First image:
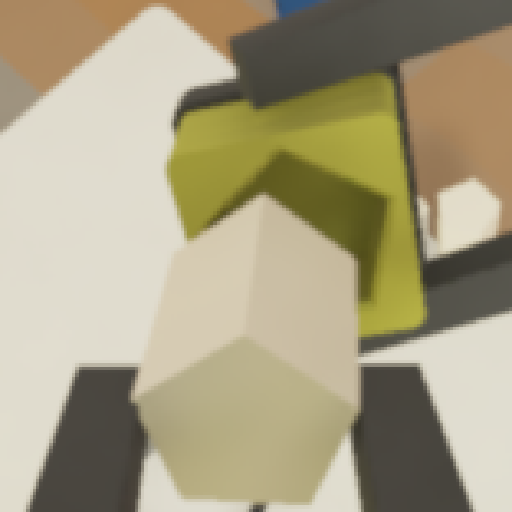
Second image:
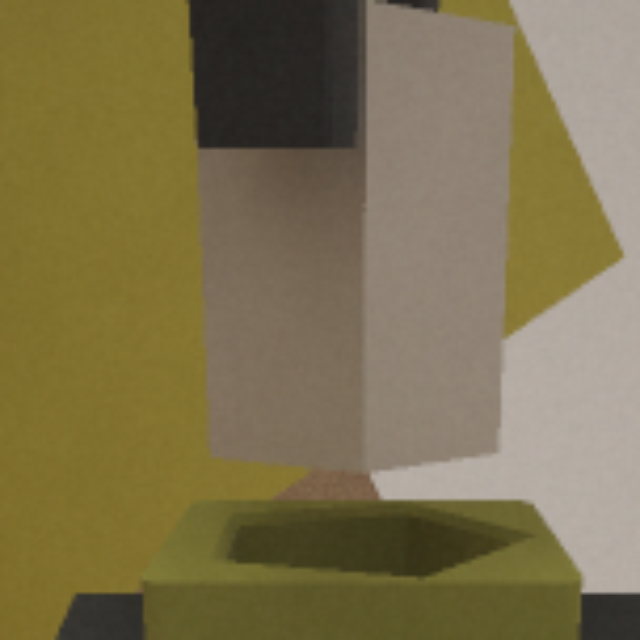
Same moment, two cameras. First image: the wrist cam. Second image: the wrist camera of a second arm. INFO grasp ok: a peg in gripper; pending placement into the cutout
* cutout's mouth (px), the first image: (300, 246)
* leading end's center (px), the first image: (263, 281)
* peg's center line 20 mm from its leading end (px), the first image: (253, 362)
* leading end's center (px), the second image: (352, 448)
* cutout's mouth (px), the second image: (362, 535)
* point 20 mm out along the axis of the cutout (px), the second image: (362, 300)
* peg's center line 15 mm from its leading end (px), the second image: (351, 275)
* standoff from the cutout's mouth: 7 mm
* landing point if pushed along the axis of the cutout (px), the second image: (352, 522)
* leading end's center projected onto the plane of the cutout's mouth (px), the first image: (266, 258)
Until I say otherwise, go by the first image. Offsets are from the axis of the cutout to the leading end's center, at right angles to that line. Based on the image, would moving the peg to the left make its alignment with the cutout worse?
Yes
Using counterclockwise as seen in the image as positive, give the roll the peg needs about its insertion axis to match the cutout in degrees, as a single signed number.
13.1
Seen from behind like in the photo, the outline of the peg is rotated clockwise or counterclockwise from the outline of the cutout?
clockwise
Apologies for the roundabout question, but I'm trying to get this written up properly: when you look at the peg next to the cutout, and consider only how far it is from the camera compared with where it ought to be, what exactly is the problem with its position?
It's too far from the camera
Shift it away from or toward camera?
Toward
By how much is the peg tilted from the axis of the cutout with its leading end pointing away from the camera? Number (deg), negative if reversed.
0.0
